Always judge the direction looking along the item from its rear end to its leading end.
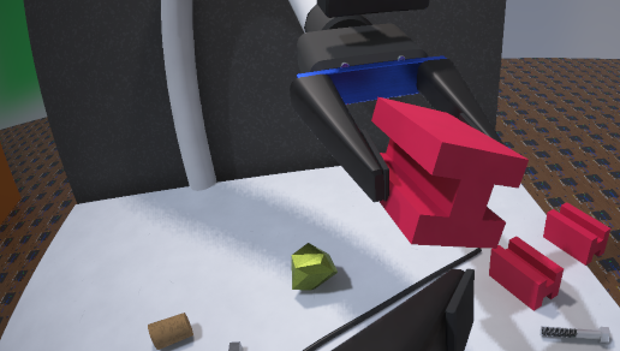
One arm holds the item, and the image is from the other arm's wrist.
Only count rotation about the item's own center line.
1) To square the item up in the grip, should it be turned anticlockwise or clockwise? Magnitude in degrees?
20° clockwise
